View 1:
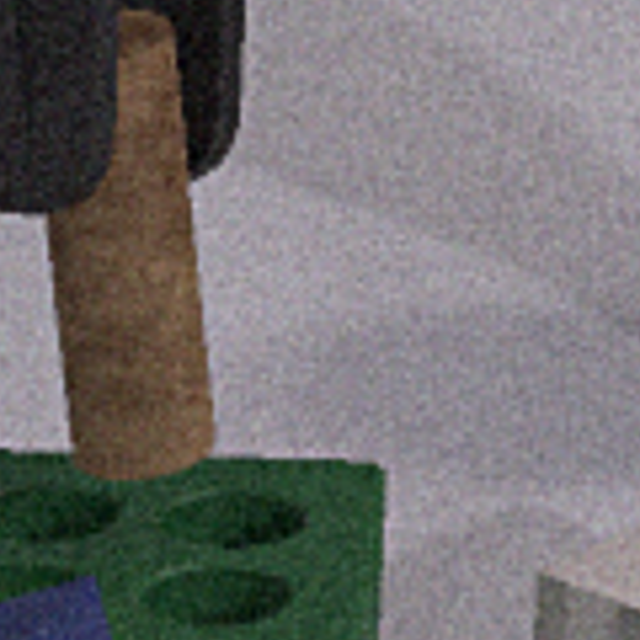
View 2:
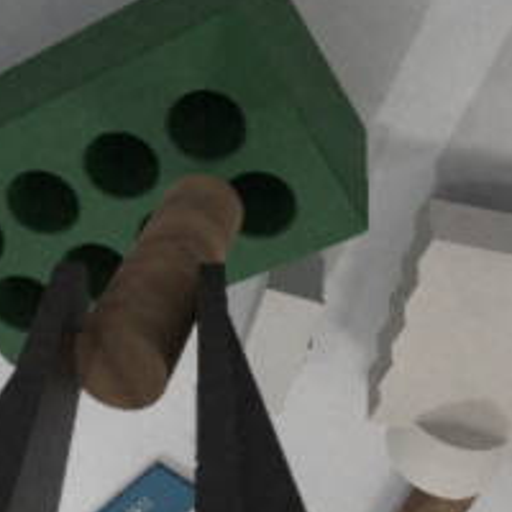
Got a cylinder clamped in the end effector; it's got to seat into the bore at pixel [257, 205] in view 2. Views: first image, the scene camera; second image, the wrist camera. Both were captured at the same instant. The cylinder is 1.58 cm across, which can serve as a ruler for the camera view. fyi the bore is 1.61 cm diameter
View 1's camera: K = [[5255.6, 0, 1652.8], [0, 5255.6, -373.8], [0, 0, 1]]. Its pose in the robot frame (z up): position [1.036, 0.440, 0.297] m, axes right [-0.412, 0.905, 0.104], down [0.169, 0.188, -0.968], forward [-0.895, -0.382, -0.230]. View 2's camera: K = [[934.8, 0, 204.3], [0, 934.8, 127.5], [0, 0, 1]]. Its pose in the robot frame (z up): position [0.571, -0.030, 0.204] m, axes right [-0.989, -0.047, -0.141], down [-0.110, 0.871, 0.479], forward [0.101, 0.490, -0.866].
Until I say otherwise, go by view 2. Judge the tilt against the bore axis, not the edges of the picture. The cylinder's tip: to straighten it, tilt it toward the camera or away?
Toward, by 3.3°.
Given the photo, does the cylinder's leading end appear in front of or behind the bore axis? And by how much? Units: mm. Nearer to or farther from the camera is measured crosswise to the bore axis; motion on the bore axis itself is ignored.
In front, 3.7 mm
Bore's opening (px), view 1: (233, 517)
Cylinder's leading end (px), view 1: (144, 447)
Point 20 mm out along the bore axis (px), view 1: (240, 355)
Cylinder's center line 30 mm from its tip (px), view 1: (117, 205)
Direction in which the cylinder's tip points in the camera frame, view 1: [0.01, 0.95, 0.31]
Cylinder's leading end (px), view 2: (203, 209)
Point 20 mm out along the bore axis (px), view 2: (247, 263)
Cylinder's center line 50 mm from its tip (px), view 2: (118, 366)
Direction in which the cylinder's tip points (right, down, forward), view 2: [0.26, -0.40, 0.88]
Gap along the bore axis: 10.7 mm
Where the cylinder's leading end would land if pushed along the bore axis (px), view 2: (211, 180)
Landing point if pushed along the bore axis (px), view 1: (141, 534)
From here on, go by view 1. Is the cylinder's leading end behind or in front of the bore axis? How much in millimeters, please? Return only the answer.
In front, 4.8 mm
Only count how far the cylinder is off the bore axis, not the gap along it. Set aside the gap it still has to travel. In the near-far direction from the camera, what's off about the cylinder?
It's too near the camera.
